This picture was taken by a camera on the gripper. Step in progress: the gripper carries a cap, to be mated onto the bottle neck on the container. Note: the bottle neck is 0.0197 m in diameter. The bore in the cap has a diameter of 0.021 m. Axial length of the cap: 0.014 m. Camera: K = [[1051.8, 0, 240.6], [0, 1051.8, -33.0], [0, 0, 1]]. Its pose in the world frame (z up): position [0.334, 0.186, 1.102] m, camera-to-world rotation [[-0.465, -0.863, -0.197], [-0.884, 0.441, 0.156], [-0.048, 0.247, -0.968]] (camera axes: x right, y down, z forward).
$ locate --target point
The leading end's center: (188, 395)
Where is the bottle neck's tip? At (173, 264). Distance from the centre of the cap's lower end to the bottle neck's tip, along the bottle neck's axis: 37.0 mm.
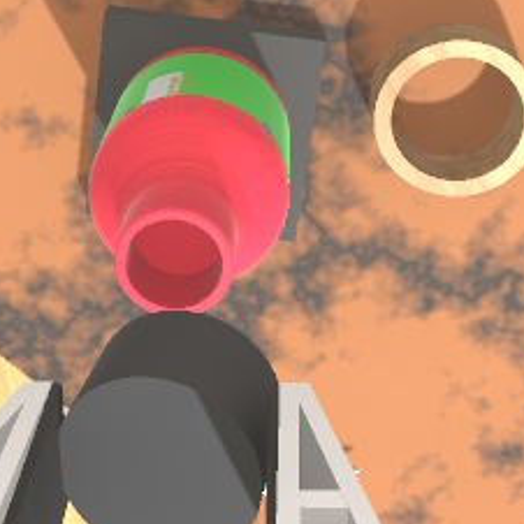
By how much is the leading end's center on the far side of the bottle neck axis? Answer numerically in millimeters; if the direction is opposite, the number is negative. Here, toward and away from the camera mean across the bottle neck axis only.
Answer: -4.1
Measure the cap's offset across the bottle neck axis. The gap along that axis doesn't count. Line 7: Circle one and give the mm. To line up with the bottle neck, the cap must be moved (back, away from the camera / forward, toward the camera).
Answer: Back, away from the camera, 4.1 mm
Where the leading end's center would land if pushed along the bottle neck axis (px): (210, 248)
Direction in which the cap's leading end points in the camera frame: [0.20, -0.23, 0.95]
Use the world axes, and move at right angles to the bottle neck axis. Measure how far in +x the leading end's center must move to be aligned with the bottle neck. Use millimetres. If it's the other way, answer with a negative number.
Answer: 0.1
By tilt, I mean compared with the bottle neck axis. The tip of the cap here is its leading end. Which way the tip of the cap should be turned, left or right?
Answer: It should be turned to the left.
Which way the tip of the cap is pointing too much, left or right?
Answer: It points too much to the right.
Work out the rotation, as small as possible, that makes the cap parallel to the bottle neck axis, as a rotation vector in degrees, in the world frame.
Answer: [8, -5, 0]
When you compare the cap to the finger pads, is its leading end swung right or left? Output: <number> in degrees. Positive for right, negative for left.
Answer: 9.0
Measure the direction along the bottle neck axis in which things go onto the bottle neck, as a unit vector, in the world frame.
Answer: [0.00, 0.00, -1.00]
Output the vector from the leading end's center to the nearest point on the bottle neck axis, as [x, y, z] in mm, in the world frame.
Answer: [0.1, 6.8, 0.0]
